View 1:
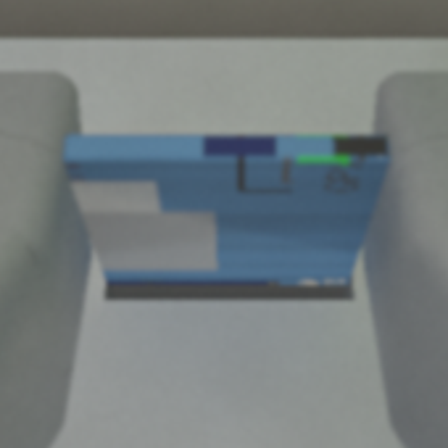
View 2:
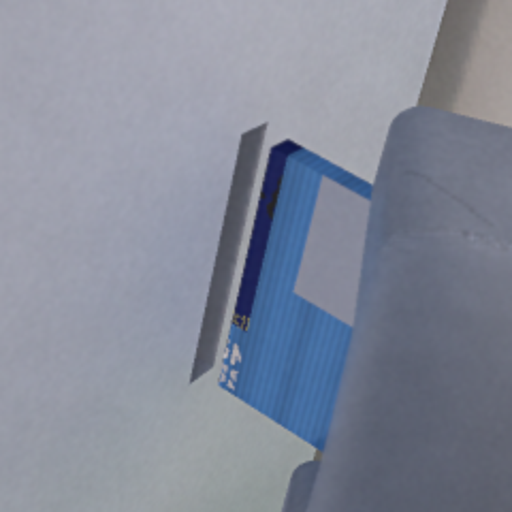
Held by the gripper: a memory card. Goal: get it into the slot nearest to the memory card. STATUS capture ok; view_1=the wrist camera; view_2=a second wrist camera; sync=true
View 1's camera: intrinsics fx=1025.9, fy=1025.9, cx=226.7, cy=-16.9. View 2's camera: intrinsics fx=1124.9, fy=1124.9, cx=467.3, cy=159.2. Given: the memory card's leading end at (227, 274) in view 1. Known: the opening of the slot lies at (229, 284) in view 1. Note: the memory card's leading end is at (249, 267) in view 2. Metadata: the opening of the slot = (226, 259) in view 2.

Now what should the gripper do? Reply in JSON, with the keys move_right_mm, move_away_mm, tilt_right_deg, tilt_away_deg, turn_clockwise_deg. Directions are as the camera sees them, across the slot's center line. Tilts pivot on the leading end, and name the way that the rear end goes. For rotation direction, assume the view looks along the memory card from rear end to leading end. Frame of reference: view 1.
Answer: {"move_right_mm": 0.2, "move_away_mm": -0.5, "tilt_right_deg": 0, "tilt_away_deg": 0, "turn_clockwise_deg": 0}
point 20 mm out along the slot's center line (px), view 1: (229, 217)
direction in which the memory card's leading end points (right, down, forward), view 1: [0.00, 0.53, 0.84]
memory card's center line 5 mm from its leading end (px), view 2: (298, 296)
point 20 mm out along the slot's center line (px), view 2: (432, 383)
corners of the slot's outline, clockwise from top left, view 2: (241, 134), (268, 121), (213, 366), (189, 384)
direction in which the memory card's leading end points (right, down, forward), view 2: [-0.85, -0.44, 0.30]
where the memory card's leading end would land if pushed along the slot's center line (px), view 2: (230, 256)
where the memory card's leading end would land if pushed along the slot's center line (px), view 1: (227, 280)
